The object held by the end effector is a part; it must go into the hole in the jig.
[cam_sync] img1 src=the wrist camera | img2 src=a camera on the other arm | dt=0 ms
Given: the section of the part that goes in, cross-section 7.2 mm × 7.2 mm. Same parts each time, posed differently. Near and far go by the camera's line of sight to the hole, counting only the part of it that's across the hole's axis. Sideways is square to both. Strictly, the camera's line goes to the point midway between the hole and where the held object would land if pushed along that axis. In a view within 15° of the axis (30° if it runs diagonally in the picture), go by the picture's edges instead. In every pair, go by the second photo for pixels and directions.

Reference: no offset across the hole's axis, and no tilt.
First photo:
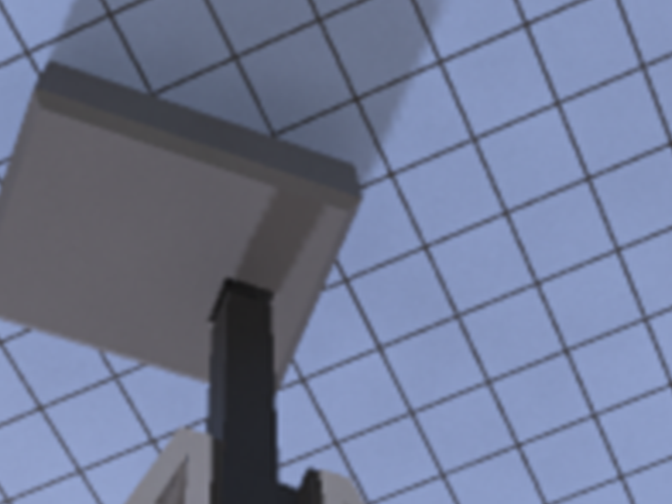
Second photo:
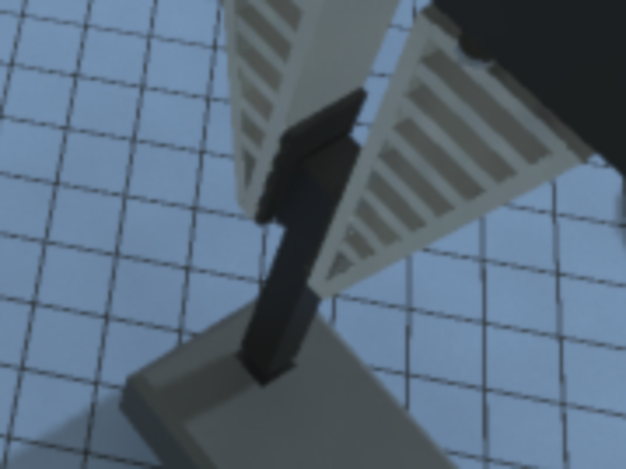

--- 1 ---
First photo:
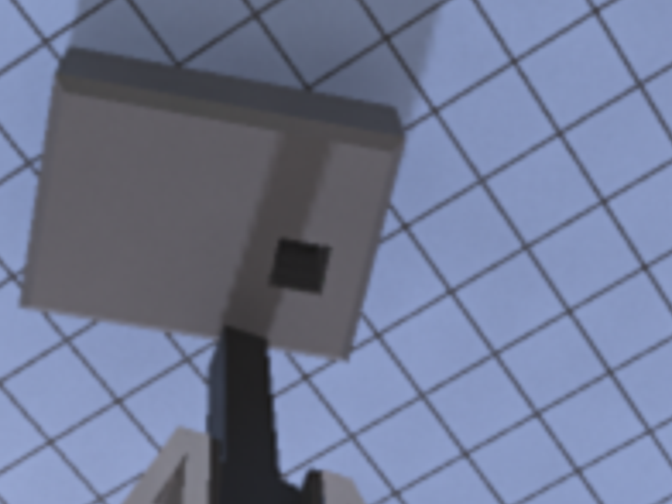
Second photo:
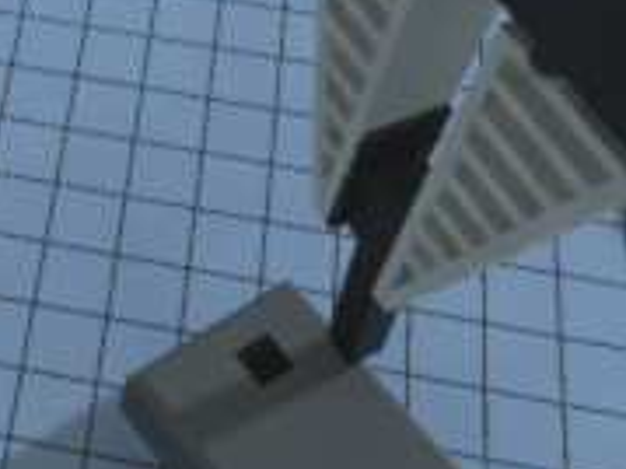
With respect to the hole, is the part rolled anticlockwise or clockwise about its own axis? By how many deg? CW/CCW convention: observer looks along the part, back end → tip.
9 degrees clockwise
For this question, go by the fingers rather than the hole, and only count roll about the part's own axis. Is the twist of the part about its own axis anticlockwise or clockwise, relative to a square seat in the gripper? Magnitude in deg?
0 degrees
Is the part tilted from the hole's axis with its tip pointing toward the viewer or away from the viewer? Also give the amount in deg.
7 degrees away
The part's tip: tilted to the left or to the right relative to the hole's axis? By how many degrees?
3 degrees right
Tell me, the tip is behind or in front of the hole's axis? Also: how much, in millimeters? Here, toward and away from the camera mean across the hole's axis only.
11.0 mm behind

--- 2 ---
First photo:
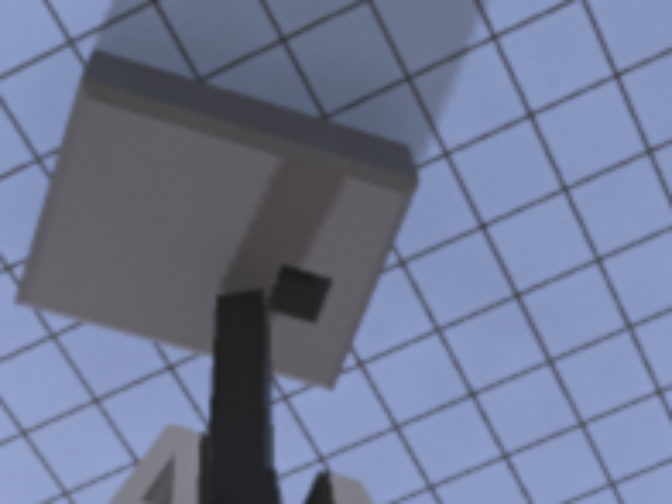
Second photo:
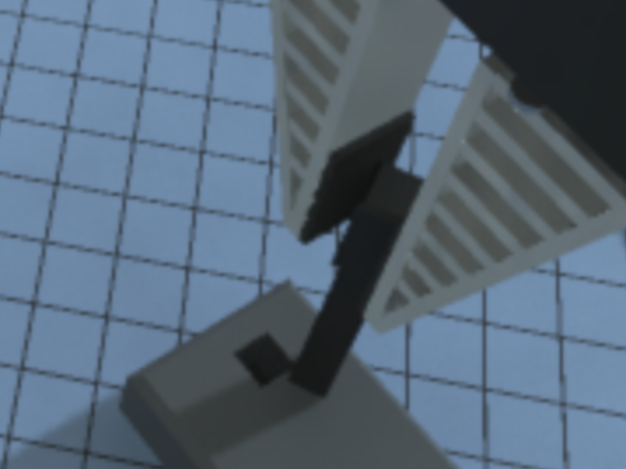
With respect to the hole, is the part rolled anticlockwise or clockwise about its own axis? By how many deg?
28 degrees anticlockwise
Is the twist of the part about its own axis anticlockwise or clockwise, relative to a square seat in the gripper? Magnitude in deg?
30 degrees anticlockwise
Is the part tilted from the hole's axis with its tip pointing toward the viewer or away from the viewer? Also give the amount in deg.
0 degrees
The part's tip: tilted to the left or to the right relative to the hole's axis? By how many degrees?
0 degrees

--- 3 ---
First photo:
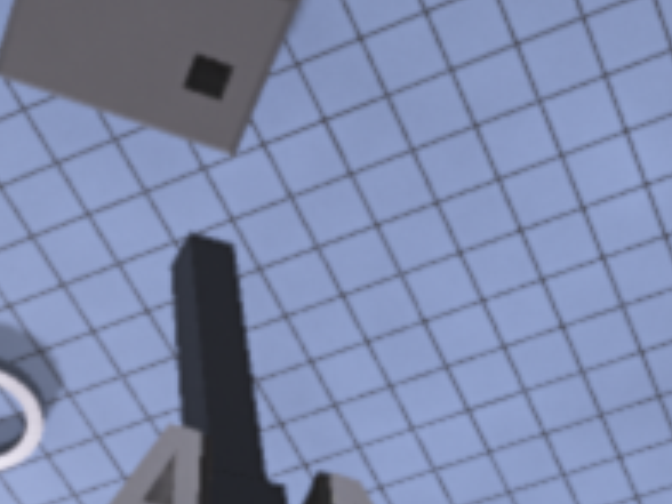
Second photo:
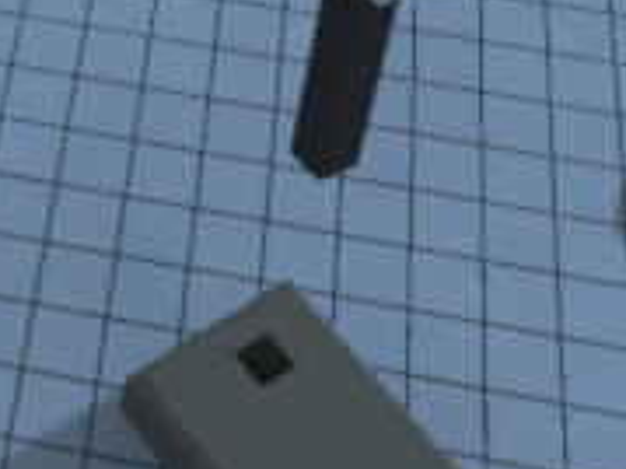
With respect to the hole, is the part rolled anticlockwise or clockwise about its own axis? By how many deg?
4 degrees clockwise
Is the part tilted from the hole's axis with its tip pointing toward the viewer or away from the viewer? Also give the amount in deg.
10 degrees toward
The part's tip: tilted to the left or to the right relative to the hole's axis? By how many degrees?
6 degrees right
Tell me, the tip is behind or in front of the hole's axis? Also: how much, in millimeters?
0.3 mm behind

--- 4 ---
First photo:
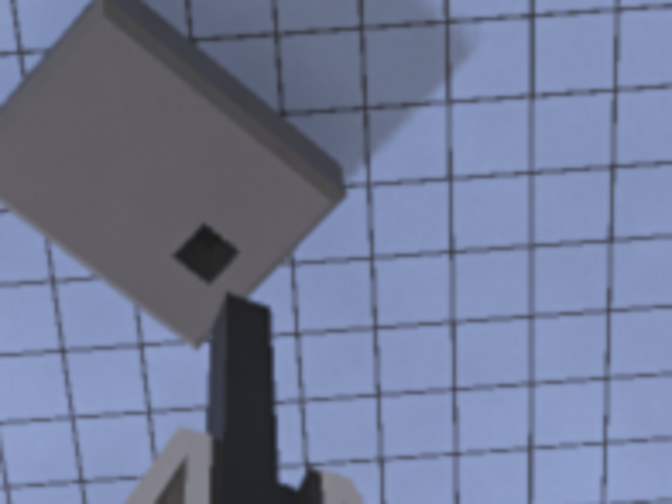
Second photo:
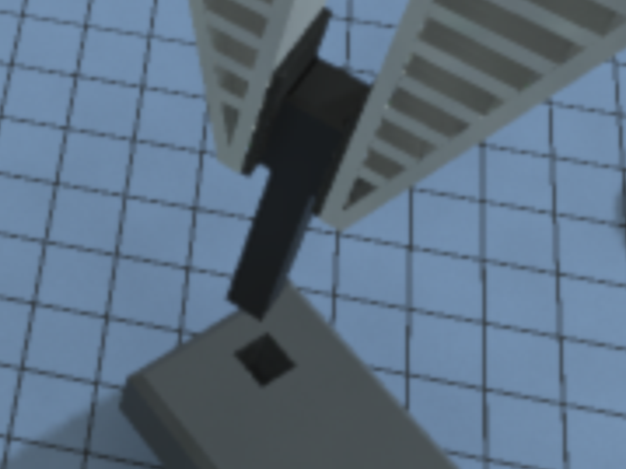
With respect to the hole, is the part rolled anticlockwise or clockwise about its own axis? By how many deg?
20 degrees anticlockwise
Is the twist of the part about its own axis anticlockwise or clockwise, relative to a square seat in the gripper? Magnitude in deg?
1 degree clockwise
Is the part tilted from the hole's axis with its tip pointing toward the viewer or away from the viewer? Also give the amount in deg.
0 degrees
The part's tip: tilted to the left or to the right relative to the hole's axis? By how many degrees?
0 degrees
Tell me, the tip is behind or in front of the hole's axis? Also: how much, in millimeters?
0.8 mm behind

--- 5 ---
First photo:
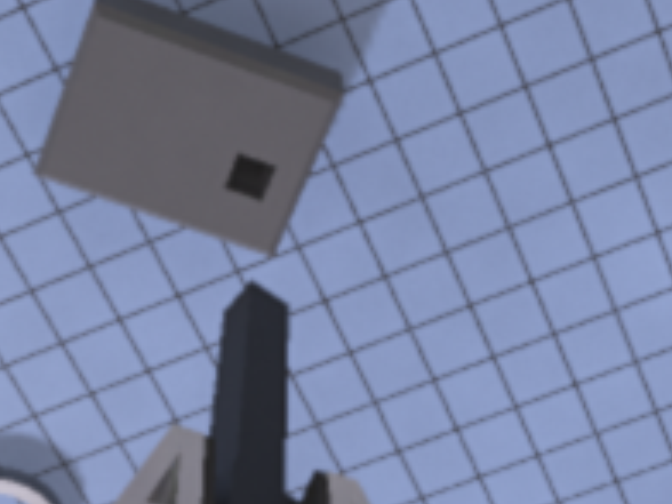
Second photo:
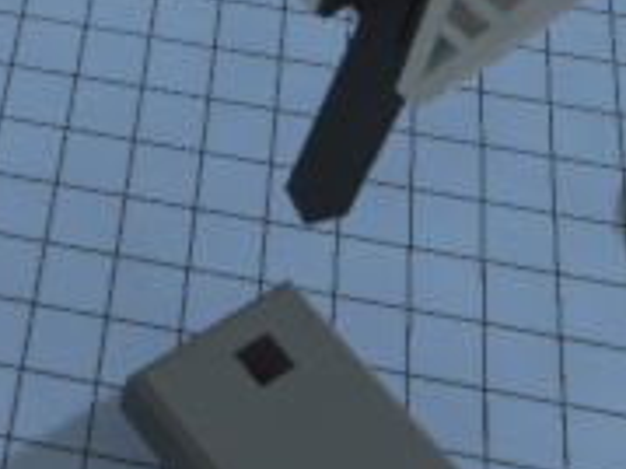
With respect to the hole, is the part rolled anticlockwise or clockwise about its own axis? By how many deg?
15 degrees clockwise
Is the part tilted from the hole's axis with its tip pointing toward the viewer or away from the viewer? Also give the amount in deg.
2 degrees toward
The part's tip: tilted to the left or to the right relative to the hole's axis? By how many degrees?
2 degrees left
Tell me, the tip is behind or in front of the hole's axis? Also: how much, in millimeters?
3.0 mm in front
